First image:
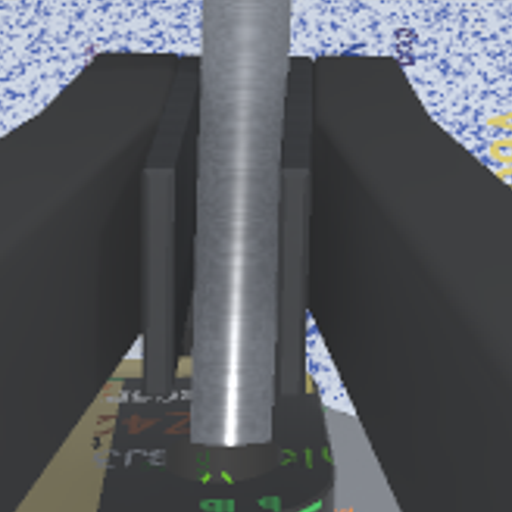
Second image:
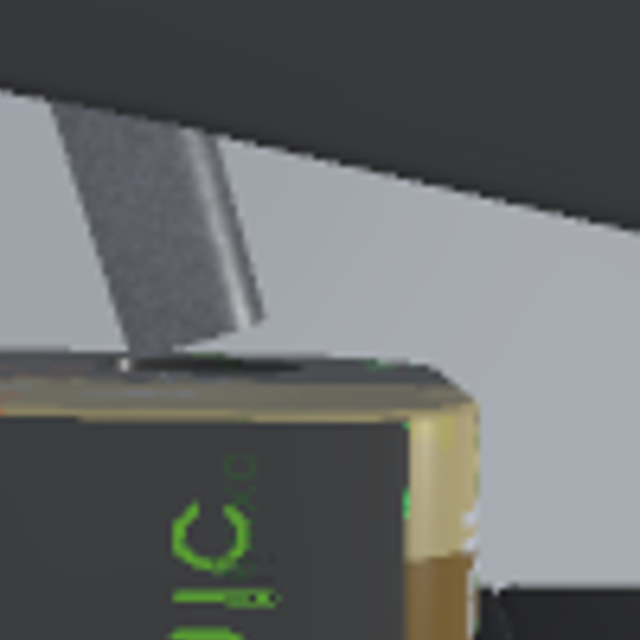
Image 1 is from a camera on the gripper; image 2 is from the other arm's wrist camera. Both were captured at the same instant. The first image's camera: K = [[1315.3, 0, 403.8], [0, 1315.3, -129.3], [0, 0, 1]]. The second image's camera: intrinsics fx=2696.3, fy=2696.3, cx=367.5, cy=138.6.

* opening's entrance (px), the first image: (222, 455)
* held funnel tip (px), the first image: (230, 441)
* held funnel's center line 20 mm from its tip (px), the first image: (239, 196)
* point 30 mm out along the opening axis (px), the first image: (231, 95)
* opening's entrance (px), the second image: (198, 365)
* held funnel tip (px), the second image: (198, 339)
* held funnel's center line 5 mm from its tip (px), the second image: (168, 238)
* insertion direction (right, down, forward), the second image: [-0.02, 1.00, -0.01]
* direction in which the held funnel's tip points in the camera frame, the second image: [0.28, 0.96, -0.01]
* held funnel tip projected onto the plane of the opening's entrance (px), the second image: (198, 364)
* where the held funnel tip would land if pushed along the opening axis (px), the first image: (230, 455)

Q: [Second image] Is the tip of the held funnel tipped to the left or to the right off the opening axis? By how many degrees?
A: 18° right

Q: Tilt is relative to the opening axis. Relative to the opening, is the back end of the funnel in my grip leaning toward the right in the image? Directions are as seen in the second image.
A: No

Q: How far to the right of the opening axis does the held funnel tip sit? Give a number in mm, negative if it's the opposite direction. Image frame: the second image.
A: 0.0

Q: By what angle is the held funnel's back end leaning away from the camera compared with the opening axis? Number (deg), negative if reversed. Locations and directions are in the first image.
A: 18

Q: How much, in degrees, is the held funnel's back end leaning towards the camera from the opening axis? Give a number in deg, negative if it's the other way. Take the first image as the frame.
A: -18
